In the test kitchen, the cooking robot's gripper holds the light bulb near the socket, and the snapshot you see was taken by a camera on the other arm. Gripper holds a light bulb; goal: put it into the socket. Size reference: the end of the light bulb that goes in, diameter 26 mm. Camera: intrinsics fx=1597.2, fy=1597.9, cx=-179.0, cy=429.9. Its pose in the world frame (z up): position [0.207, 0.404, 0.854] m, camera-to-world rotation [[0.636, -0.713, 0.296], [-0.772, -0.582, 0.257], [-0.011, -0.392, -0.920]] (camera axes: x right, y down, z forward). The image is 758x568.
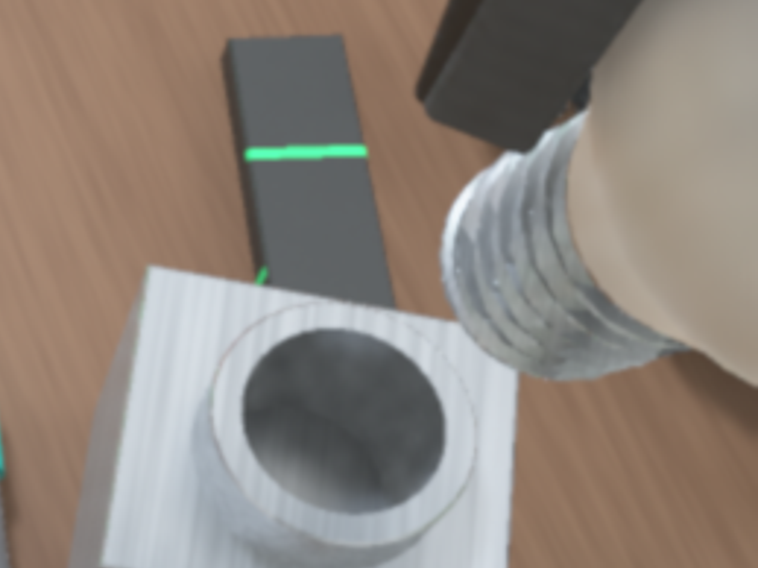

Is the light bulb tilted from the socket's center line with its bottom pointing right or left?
Left

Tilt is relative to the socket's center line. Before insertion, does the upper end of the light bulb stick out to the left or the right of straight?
right

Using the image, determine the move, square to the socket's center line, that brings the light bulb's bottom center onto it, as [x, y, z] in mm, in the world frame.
[-8.6, 7.8, 0.0]

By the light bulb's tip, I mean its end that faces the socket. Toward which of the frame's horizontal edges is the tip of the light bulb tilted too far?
Toward the top edge

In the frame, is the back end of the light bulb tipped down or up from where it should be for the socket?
down

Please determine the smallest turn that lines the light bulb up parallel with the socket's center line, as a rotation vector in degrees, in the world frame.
[-15, 8, 0]

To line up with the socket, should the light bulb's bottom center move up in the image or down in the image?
Down

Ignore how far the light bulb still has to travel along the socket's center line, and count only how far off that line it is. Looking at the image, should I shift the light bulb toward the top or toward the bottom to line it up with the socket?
Shift it toward the bottom of the image.

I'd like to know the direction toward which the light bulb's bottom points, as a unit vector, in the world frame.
[0.14, 0.26, -0.96]

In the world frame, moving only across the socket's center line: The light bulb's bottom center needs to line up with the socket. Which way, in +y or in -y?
+y

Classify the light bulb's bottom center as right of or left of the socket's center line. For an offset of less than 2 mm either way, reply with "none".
Right

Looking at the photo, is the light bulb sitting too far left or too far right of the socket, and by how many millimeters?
Too far right, 11.5 mm

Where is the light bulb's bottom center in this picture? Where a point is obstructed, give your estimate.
(547, 267)

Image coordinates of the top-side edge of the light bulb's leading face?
(543, 162)

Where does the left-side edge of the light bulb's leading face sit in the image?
(443, 265)

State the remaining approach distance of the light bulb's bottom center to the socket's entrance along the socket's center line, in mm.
37.2 mm

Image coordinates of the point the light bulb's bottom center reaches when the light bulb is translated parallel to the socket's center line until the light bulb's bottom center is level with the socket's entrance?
(430, 406)

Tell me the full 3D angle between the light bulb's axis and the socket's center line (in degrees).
17.1
